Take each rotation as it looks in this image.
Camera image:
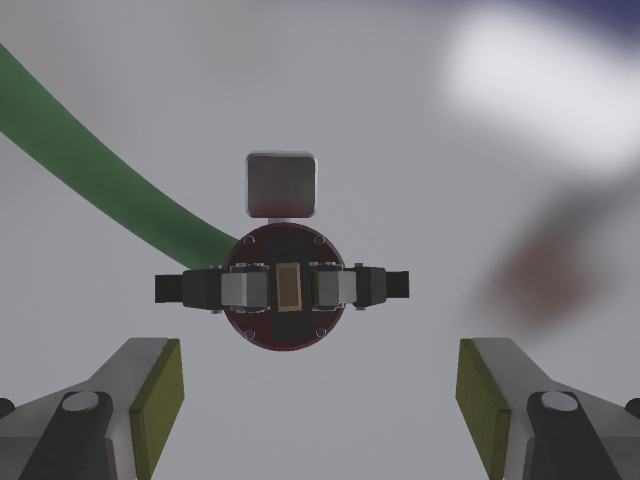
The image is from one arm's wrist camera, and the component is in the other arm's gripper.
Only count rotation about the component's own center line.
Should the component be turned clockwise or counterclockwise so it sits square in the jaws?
Clockwise

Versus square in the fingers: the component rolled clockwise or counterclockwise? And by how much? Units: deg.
Counterclockwise, 2°
